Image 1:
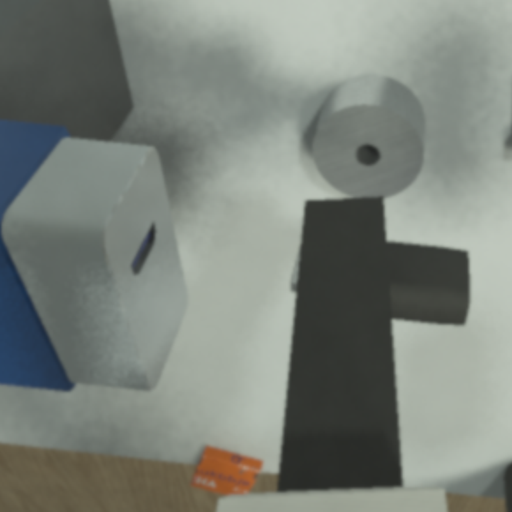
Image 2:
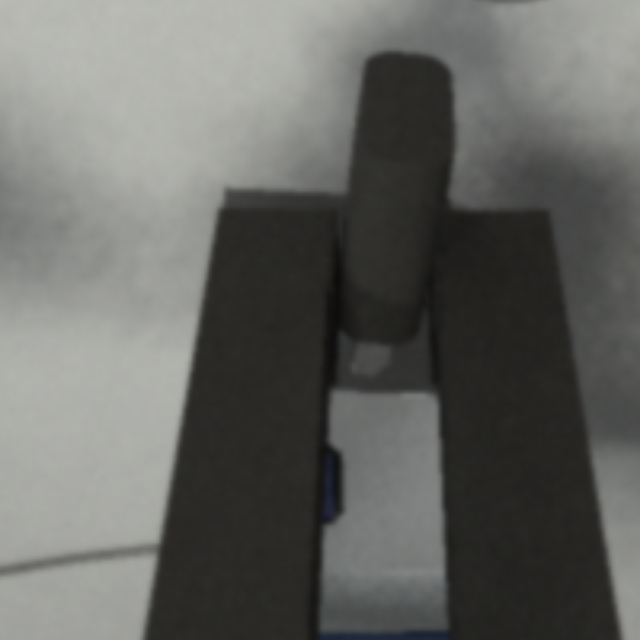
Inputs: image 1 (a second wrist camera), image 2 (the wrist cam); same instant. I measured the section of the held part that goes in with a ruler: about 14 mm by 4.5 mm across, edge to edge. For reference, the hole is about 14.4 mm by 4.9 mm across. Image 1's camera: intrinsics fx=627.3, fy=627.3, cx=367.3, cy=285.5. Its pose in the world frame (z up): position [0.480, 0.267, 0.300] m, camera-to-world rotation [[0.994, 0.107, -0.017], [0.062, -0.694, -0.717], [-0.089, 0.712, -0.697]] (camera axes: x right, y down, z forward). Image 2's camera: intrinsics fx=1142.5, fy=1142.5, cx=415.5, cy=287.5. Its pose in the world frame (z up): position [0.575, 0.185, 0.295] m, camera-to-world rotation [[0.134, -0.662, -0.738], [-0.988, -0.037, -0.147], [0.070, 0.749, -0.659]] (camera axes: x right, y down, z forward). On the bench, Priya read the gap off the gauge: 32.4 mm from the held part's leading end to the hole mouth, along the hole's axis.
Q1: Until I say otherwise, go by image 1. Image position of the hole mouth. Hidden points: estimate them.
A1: (144, 250)
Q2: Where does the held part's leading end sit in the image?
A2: (295, 269)
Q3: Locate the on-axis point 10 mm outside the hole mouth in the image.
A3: (190, 255)
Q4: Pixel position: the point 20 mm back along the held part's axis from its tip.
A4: (385, 278)
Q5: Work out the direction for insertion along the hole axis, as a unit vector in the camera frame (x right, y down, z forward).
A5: [-0.99, -0.11, 0.02]
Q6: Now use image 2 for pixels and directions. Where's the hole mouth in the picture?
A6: (327, 482)
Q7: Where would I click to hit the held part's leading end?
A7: (370, 333)
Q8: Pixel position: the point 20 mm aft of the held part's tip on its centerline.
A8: (388, 225)
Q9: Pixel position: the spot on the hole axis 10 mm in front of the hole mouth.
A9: (333, 445)
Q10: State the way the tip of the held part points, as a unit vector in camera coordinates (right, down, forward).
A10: [-0.13, 0.66, 0.74]
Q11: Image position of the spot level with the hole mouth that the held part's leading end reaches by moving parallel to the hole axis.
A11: (348, 469)
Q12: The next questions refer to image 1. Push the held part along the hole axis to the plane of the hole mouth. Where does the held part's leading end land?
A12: (151, 253)
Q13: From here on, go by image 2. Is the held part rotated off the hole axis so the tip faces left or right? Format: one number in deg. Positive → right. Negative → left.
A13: 0
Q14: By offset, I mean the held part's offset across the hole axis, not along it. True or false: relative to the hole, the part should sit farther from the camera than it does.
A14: False
